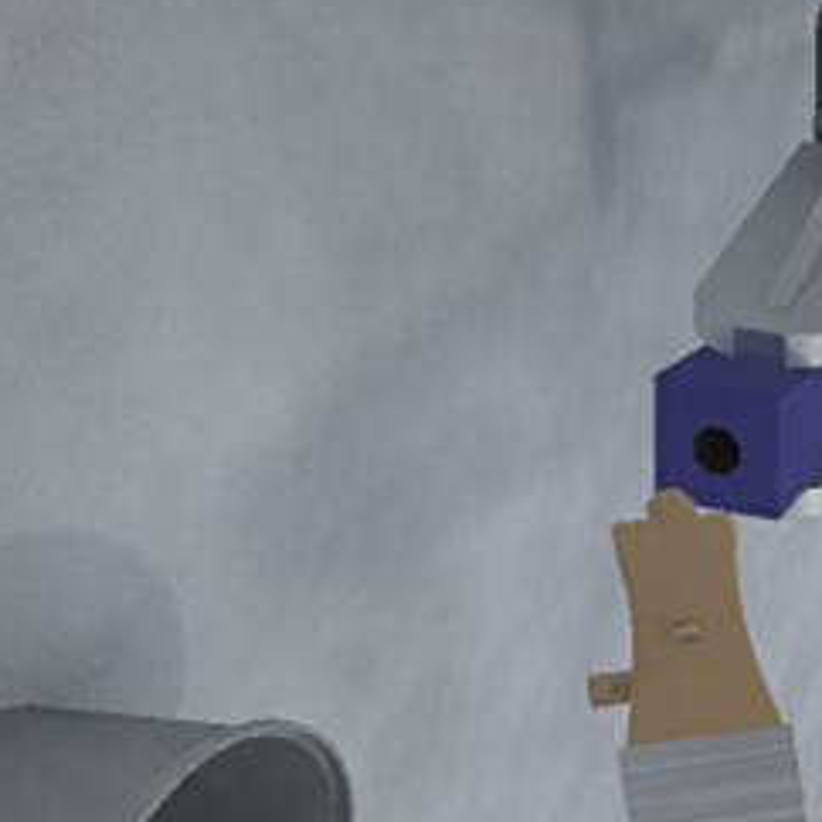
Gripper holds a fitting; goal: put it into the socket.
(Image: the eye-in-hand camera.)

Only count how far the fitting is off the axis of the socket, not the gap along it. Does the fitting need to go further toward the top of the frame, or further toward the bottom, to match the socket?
Further toward the top
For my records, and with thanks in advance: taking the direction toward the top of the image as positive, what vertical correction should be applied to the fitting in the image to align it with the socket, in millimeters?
+2.4 mm
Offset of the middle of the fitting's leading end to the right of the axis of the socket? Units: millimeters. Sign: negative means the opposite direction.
-0.5
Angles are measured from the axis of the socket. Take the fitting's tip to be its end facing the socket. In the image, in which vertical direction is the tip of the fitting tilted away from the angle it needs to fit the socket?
Up
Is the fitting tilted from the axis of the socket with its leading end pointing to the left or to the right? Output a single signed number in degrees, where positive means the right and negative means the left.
-21
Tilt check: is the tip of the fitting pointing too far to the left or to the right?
left
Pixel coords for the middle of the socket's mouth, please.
(716, 451)
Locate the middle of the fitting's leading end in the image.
(671, 510)
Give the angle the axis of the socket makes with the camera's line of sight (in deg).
24°
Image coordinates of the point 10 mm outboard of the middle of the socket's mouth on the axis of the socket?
(690, 473)
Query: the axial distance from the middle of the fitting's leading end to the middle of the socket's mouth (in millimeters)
16.3 mm
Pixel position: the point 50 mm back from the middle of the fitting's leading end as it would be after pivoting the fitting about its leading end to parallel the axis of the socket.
(452, 705)
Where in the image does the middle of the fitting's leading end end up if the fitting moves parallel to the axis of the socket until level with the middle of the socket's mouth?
(715, 470)
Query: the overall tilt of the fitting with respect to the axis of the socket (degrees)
22°
